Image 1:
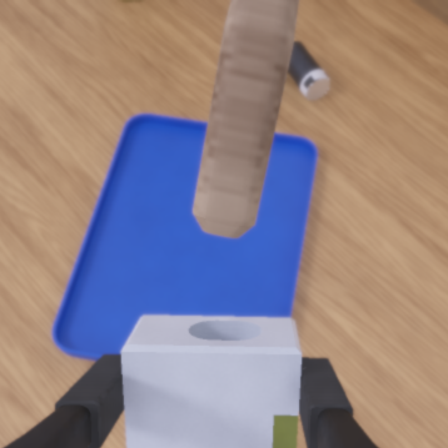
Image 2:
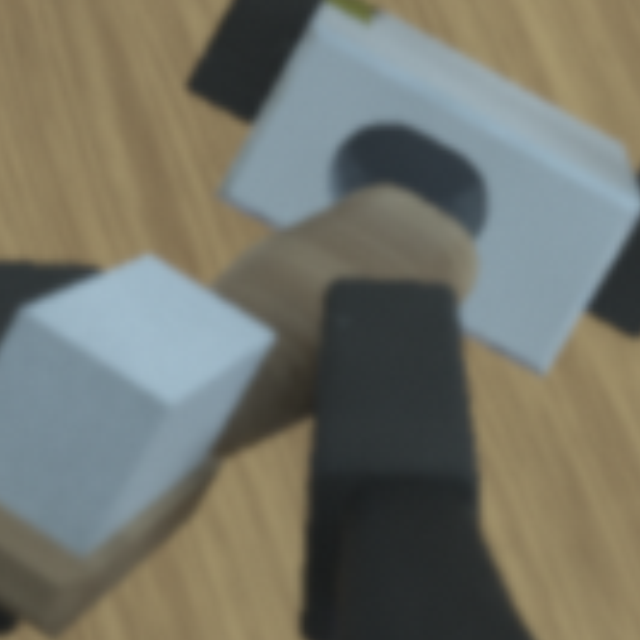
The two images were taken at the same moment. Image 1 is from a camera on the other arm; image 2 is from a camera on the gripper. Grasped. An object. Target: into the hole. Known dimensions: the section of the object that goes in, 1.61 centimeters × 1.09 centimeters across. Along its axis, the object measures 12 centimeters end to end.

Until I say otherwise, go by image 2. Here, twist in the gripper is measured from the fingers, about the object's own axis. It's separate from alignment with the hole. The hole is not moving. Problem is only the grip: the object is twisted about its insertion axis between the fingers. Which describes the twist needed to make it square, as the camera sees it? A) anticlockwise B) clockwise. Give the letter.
A

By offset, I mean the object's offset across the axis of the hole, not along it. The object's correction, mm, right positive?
-1 mm

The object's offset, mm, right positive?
1 mm

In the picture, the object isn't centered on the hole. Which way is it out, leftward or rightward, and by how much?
Rightward, 1 mm

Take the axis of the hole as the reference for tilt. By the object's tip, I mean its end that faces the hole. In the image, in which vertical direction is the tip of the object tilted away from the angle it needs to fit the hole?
Down

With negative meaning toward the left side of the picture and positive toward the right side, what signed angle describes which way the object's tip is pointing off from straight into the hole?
+9°

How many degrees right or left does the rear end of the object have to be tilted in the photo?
9° right.

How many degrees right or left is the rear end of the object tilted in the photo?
9° left.
